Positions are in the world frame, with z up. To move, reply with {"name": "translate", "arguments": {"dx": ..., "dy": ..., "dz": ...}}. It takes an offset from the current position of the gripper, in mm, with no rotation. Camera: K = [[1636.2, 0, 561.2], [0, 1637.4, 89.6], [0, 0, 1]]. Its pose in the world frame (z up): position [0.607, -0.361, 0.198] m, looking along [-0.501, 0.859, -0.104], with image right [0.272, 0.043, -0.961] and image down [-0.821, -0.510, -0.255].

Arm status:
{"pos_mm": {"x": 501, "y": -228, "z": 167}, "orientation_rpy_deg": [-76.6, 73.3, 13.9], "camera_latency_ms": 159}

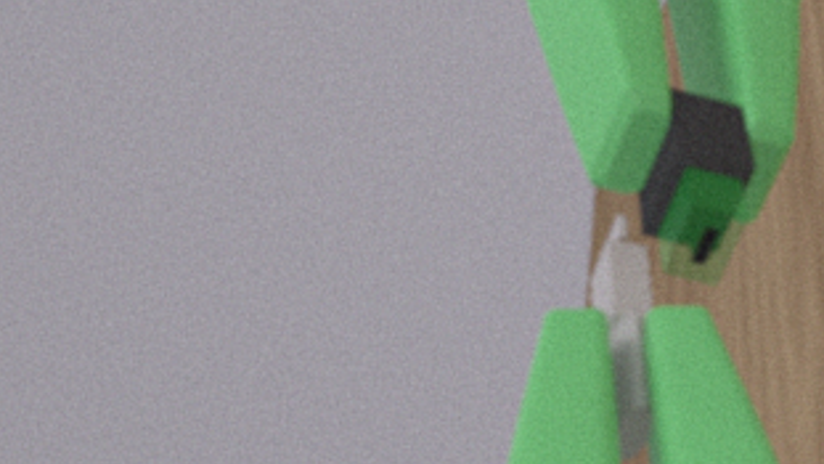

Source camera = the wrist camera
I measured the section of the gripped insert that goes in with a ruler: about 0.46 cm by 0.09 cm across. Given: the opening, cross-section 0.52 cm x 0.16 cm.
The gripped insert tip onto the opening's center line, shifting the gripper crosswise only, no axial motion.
{"name": "translate", "arguments": {"dx": 0, "dy": 1, "dz": -11}}
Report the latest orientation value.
[-76.6, 73.3, 13.9]
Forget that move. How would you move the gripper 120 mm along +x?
{"name": "translate", "arguments": {"dx": 120, "dy": 0, "dz": 0}}
